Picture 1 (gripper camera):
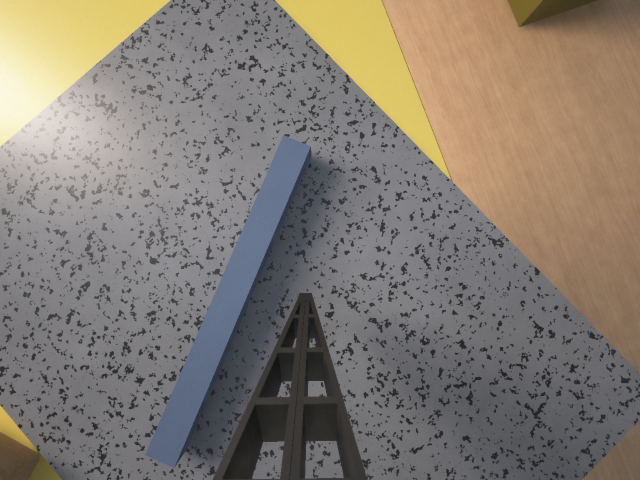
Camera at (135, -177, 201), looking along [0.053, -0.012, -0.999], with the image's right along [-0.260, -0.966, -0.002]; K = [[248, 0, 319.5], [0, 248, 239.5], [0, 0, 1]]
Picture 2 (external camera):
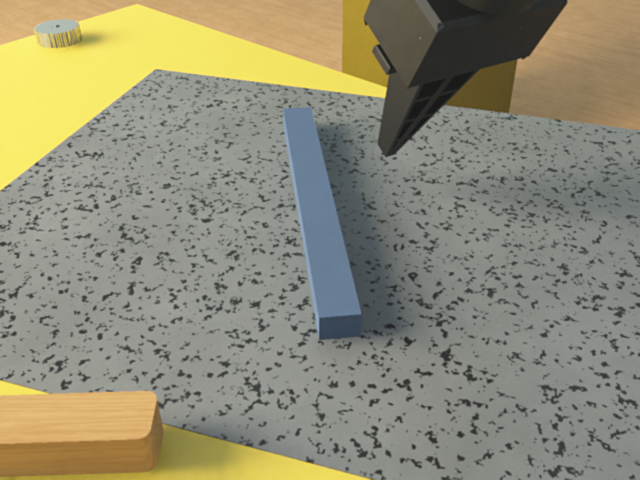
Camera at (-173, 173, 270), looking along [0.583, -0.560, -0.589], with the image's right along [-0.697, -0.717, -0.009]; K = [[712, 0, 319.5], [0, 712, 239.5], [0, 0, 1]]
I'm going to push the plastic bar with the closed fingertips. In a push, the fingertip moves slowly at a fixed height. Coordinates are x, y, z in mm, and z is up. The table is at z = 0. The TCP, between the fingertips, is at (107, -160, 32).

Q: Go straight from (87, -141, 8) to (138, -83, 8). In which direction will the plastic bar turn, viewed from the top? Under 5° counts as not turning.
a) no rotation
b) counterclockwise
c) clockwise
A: c
